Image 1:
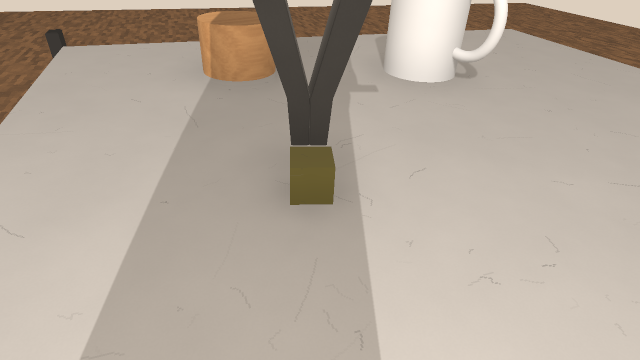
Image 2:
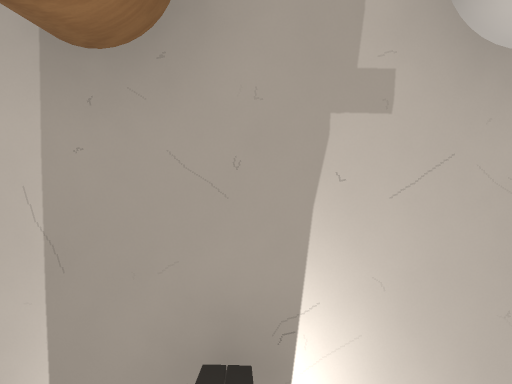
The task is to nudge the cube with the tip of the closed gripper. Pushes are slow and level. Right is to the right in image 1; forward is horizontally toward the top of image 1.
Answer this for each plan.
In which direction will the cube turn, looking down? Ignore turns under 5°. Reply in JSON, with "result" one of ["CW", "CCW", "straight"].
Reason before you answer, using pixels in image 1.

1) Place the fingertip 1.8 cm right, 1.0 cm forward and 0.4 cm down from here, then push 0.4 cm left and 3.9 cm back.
Center of mass: (311, 175)
Path: (338, 136) to (333, 169)
Looking along the push, its line passes 1.0 cm left of the center of mass.
Pushing on the left turns it clockwise.
Answer: {"result": "CW"}
